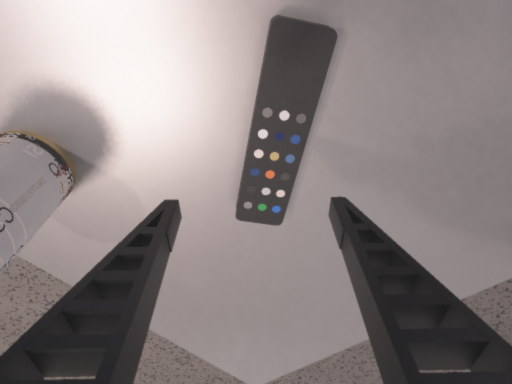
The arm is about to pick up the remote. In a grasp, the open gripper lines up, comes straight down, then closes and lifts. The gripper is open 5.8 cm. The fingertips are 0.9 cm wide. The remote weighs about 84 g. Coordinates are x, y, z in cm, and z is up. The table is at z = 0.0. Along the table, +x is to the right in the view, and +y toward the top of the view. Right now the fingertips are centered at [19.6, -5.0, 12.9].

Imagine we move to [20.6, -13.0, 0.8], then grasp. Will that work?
Yes

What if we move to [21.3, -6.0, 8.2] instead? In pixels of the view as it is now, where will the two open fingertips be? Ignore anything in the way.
[230, 170] and [339, 168]

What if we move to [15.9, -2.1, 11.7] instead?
[72, 124] and [231, 122]
